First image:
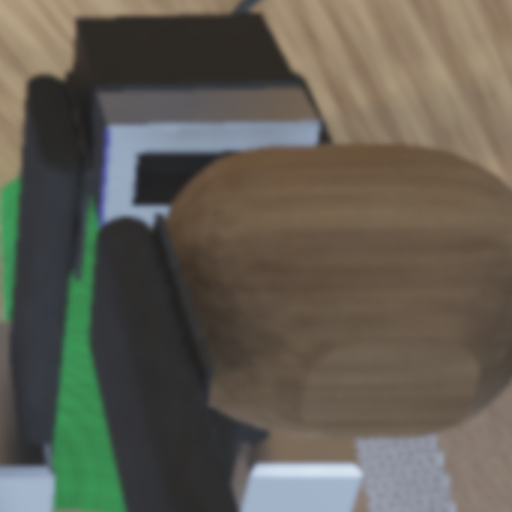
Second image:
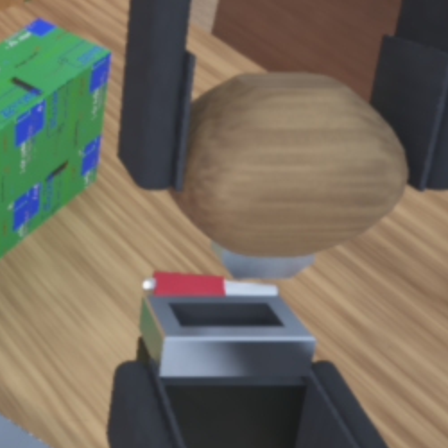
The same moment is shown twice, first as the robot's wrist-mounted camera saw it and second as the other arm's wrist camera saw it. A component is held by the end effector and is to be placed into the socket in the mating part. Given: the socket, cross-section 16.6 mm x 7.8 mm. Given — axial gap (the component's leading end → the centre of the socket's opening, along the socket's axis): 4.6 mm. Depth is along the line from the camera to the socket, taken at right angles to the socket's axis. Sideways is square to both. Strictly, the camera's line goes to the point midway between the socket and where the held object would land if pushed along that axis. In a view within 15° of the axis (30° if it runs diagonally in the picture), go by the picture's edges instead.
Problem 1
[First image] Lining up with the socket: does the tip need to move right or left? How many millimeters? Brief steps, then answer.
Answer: Tip at (283, 163), socket at (207, 178)
Gap along the axis ≈ 4.6 mm
Pushed straight in, it lands at (271, 137)
Its miss has a component of 74.8 px right
Scale that way ≈ 9.12 px/mm
Offset = 74.8 / 9.12 = 8.2 mm
Answer: 8.2 mm left
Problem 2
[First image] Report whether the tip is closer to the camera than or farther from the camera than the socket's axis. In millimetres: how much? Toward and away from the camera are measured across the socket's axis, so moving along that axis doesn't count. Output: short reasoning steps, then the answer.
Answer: The first image: tip at (283, 163), socket at (207, 178)
The second image: tip at (257, 273), socket at (225, 314)
Let g be the gap along the axis, d the offset away from the first image's camera, and s the offset to the right in the first image
s ≈ 8.2 mm
In the first image it looks 0.9 mm out along the axis: 0.65 g + 0.76 d - 0.03 s = 0.9
In the second image it looks 7.5 mm out along the axis: 0.89 g - 0.32 d + 0.33 s = 7.5
Solving: g = 4.5 mm, d = -2.4 mm
Answer: 2.4 mm closer
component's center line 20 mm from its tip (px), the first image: (343, 291)
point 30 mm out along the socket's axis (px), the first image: (283, 377)
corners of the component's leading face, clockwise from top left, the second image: (226, 269), (280, 269), (288, 278), (233, 278)
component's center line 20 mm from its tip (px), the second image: (276, 159)
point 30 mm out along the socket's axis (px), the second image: (251, 136)
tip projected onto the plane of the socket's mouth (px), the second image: (253, 298)
